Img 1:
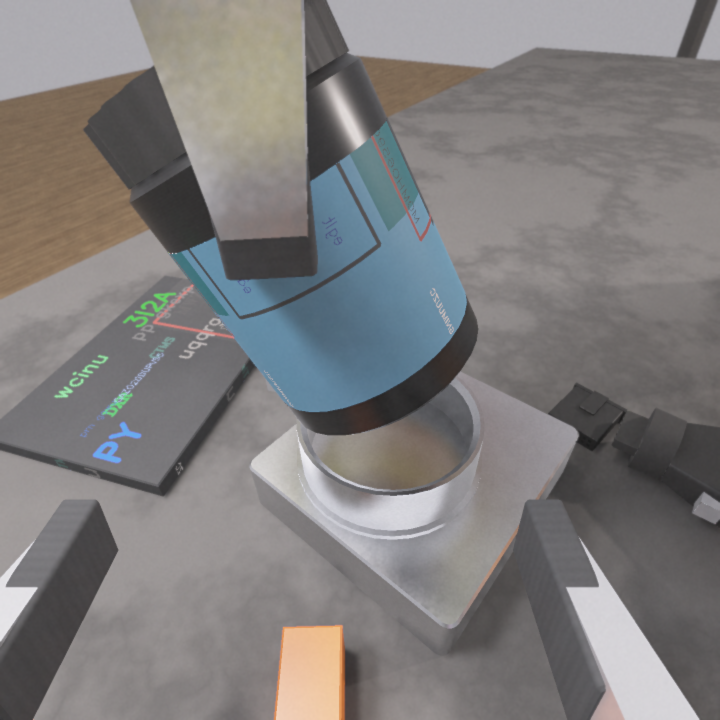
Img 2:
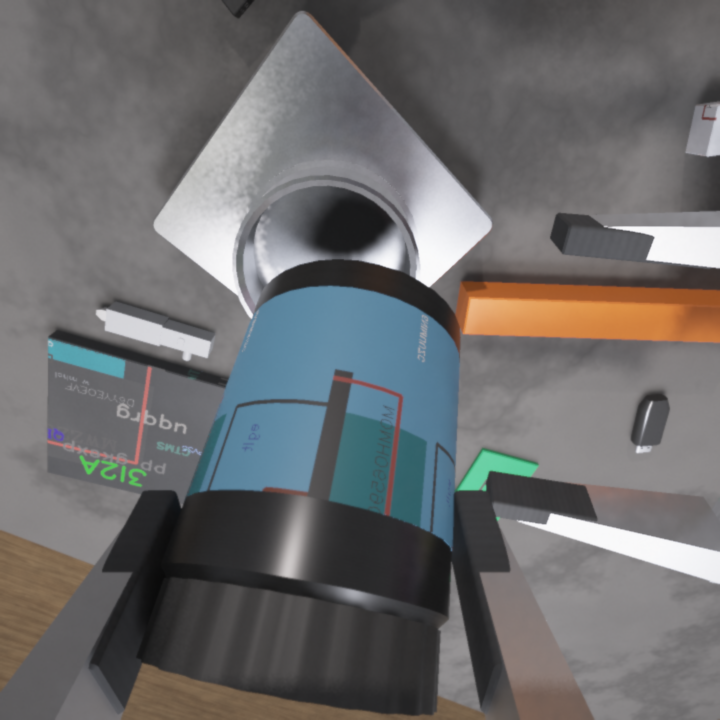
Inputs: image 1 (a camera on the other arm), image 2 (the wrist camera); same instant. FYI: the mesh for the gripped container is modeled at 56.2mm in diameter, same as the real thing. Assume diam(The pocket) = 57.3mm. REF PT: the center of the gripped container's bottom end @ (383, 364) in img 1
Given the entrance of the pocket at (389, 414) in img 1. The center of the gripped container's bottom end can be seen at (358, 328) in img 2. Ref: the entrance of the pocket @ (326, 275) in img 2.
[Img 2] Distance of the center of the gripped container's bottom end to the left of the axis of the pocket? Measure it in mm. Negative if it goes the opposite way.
-11.1
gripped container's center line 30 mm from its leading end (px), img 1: (330, 275)

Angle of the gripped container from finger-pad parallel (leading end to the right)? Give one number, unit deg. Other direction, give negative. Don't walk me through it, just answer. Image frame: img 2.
9

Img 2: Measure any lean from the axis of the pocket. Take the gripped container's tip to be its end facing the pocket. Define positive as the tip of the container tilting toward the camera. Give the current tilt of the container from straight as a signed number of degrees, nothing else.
27

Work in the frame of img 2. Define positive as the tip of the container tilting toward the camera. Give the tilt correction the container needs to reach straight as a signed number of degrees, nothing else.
-27
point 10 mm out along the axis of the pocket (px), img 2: (324, 286)
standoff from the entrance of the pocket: 33.1 mm
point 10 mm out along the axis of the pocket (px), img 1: (390, 393)
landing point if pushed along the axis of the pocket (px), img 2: (358, 285)
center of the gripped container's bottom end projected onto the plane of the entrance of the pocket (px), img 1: (382, 439)

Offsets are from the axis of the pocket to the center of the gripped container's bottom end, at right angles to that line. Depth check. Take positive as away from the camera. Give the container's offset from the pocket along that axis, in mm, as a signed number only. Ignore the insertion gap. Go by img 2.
+2.2

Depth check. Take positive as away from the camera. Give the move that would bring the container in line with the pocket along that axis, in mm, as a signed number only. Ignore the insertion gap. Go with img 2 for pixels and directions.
-2.2
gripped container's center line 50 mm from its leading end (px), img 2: (322, 508)
